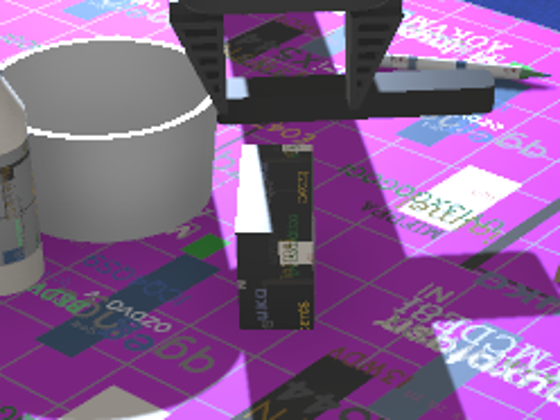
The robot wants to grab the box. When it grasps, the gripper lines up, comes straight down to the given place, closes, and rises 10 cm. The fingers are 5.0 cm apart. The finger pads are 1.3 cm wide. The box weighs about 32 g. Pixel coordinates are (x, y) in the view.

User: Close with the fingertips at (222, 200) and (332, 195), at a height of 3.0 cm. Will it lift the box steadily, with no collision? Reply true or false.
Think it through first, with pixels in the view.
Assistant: Way in: clear.
The fingers overlap it by 1.8 cm from their tips.
Width at the pads: 3.3 cm
Once gripped, the pads press on it head-on.
Weight: about 32 g
Center of mass: (277, 235), 2.3 cm horizontally from the middle of where it's gripped
The pads can hold that.
Answer: true
